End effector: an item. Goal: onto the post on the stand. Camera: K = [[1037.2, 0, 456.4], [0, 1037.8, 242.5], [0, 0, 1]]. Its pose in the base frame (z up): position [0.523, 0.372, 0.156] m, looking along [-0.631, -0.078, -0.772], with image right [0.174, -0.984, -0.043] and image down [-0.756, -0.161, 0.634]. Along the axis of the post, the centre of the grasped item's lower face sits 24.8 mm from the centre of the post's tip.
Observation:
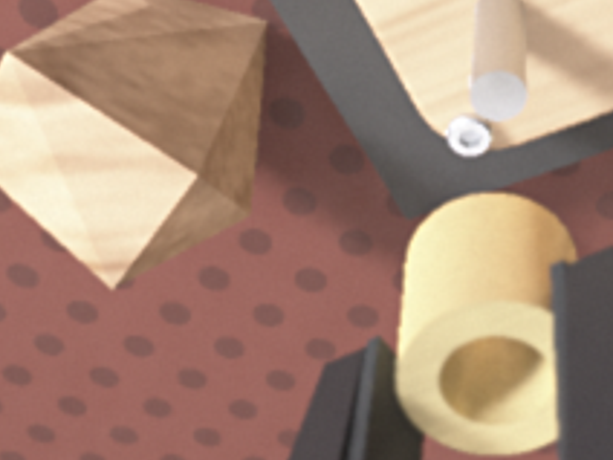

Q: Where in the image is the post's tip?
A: (498, 96)
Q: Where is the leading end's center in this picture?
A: (491, 265)
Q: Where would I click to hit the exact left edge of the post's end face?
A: (469, 95)
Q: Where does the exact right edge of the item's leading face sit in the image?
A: (575, 266)
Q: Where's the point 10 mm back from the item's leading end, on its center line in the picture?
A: (493, 325)
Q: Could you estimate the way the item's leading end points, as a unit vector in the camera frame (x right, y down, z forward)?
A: [0.01, -0.53, 0.85]
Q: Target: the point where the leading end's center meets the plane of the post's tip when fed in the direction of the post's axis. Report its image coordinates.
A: (495, 129)
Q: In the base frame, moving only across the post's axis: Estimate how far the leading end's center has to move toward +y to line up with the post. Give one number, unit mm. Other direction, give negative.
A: 0.5
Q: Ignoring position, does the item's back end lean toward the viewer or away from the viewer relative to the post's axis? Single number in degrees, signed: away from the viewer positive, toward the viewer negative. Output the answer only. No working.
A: -7
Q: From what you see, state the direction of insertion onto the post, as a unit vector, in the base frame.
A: [0.00, 0.00, -1.00]
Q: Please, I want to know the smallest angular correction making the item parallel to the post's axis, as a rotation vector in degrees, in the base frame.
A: [-1, -7, 0]
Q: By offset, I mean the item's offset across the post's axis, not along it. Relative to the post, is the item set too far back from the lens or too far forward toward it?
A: Too far back from the lens, 4.5 mm.
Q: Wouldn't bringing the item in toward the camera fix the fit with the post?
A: Yes
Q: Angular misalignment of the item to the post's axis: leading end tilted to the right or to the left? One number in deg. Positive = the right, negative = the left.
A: -2
